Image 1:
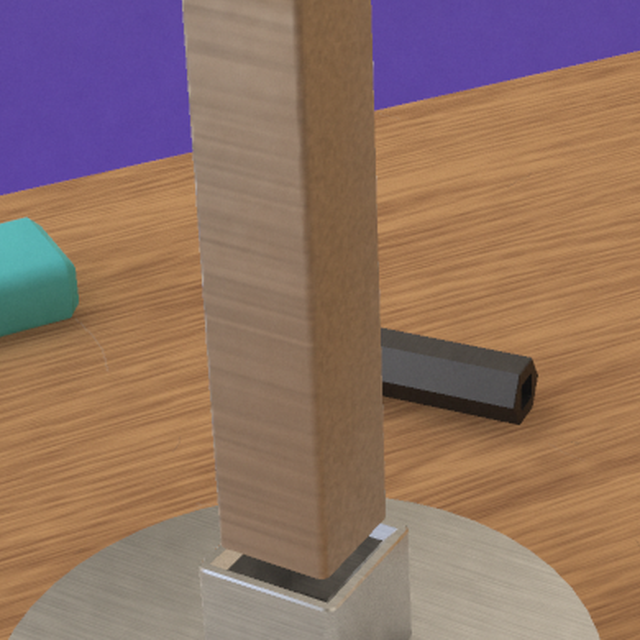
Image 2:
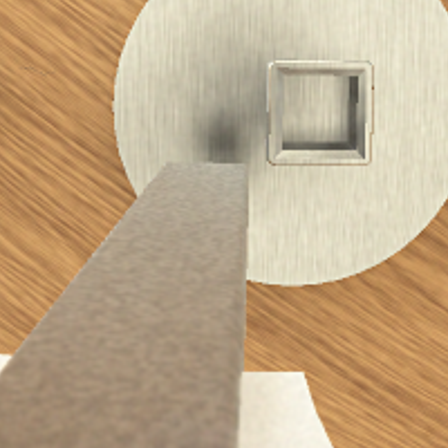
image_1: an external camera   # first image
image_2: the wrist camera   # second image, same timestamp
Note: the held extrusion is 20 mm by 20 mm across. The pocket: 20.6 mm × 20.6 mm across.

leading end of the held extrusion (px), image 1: (304, 529)
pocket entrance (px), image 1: (304, 546)
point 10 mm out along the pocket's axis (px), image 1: (302, 500)
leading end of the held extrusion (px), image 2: (205, 205)
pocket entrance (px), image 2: (321, 113)
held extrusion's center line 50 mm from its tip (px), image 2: (184, 271)
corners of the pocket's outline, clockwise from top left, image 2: (283, 75), (359, 76), (357, 151), (282, 151)
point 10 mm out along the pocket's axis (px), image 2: (324, 116)
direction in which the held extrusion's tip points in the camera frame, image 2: [0.02, 0.00, 1.00]
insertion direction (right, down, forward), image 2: [0.02, 0.00, 1.00]
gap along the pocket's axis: 28.6 mm
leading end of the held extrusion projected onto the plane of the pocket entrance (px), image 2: (212, 182)
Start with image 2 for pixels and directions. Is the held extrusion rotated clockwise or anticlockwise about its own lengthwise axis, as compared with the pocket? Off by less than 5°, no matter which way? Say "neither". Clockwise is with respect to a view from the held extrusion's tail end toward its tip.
neither
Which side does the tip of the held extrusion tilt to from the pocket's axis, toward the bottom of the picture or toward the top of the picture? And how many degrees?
0°
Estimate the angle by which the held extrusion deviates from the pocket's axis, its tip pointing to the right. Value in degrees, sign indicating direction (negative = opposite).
0
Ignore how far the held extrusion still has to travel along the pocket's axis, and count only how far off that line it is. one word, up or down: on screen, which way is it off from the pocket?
down
